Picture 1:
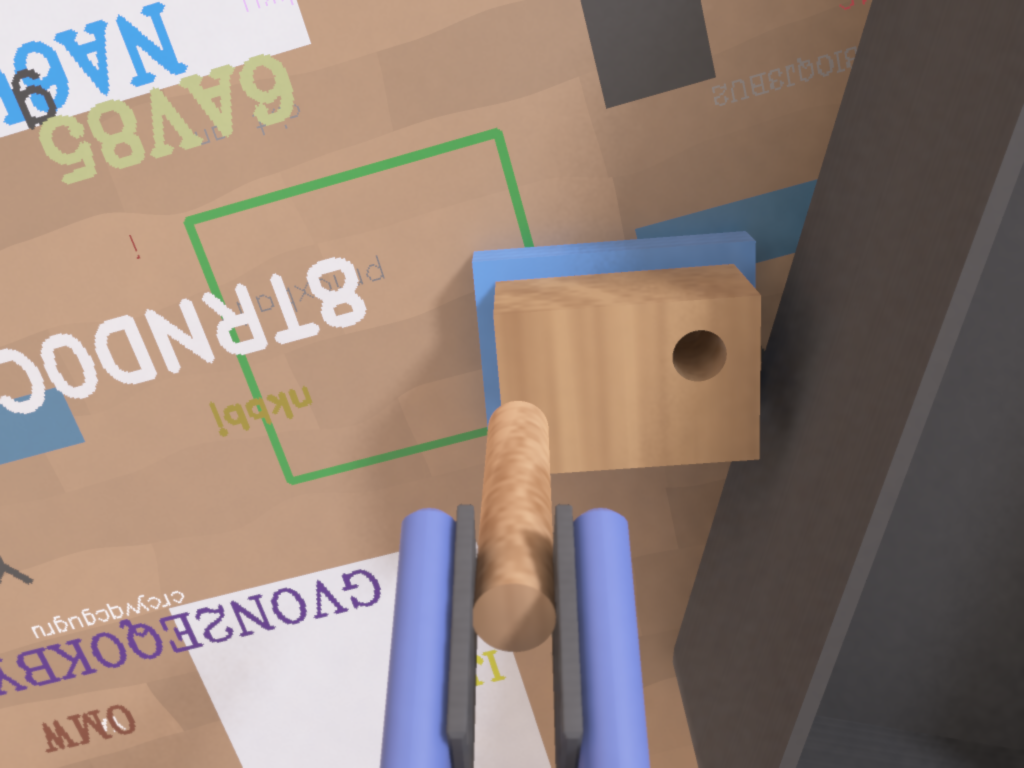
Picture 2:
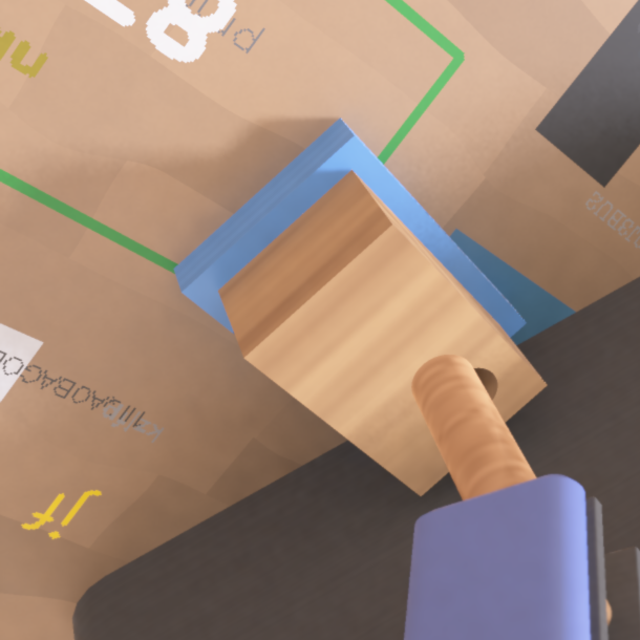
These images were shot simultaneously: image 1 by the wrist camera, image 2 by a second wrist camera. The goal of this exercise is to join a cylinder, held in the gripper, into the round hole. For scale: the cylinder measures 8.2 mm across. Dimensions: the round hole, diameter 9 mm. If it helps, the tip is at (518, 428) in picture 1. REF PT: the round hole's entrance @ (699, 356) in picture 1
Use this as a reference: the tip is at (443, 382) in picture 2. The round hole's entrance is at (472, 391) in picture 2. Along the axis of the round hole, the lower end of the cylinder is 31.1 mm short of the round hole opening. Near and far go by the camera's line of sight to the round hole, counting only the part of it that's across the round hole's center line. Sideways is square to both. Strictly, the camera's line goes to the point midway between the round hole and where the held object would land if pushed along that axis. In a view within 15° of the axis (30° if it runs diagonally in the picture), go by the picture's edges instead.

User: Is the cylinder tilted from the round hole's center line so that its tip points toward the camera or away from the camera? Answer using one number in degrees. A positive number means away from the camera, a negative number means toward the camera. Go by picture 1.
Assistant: -3
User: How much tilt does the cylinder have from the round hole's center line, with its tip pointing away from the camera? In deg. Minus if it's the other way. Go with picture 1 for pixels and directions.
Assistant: -3
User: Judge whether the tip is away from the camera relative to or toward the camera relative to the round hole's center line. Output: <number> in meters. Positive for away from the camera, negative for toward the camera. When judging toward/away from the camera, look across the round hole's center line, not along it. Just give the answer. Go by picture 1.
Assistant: -0.0087
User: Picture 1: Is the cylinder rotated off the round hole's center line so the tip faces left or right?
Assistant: Right
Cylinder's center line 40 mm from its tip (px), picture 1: (514, 607)
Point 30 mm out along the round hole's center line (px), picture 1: (737, 427)
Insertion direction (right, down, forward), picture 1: [0.00, -0.35, 0.94]
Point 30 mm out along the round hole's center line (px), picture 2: (547, 501)
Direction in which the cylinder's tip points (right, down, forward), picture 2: [-0.36, -0.54, 0.76]
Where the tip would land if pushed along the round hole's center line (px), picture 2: (371, 271)
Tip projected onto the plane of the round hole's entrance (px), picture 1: (517, 354)
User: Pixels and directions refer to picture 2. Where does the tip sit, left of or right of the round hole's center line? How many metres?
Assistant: Left, 0.0028 m
